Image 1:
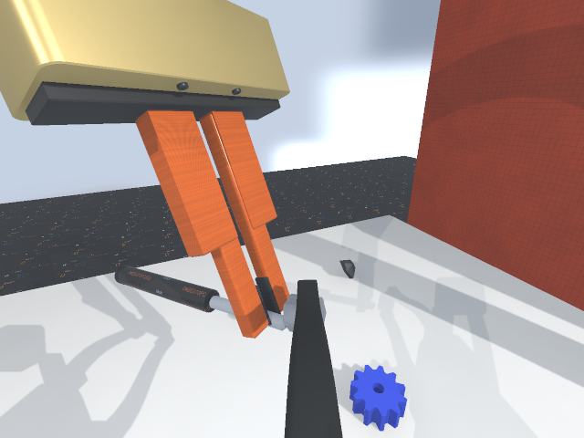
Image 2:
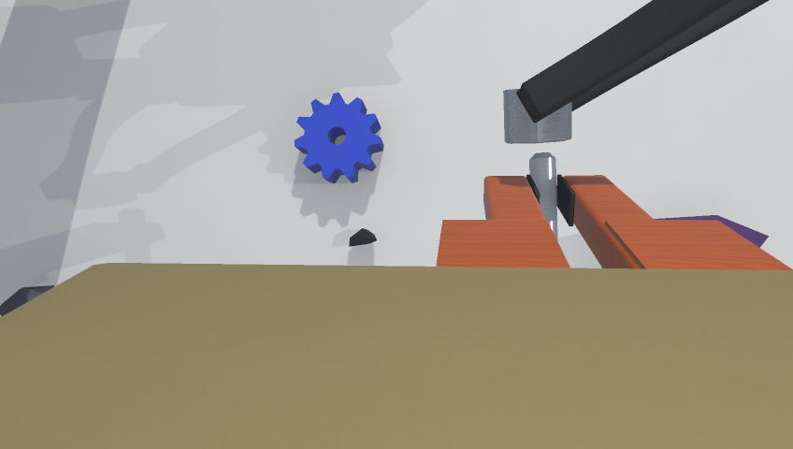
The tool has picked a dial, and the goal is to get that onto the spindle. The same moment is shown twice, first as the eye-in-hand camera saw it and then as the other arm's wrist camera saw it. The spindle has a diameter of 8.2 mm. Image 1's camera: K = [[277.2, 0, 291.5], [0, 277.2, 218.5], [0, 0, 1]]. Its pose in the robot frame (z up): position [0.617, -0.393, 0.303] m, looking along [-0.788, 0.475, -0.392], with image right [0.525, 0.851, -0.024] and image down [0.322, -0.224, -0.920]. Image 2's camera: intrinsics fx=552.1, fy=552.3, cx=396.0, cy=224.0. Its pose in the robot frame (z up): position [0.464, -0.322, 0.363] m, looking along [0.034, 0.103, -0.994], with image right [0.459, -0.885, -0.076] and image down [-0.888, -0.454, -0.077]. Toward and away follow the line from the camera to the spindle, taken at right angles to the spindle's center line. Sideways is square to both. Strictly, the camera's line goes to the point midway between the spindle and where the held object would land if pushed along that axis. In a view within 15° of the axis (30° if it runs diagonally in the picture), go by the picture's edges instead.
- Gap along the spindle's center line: 3.1 mm
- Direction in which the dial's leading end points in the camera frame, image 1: [-0.84, 0.09, 0.54]
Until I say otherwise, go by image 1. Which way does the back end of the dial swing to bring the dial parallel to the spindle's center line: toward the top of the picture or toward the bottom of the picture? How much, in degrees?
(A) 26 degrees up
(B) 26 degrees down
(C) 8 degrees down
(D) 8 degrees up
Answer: C
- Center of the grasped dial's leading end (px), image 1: (292, 312)
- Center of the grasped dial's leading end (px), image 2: (537, 141)
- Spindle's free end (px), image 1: (286, 324)
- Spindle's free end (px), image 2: (542, 153)
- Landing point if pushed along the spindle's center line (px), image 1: (287, 310)
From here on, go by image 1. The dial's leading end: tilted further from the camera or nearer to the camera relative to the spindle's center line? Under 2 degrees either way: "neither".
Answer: Further
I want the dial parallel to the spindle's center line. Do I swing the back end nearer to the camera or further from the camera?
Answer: Further
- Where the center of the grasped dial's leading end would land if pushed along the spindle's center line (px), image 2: (537, 151)
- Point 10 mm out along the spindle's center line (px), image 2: (541, 121)
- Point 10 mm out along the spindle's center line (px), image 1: (302, 328)
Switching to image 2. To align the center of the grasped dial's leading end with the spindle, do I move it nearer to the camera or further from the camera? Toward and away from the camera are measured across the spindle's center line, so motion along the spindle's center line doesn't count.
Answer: Further
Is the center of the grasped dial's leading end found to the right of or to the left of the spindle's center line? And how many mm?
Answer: 1.5 mm left
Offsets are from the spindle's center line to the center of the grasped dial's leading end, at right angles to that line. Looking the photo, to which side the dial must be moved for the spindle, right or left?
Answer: Right
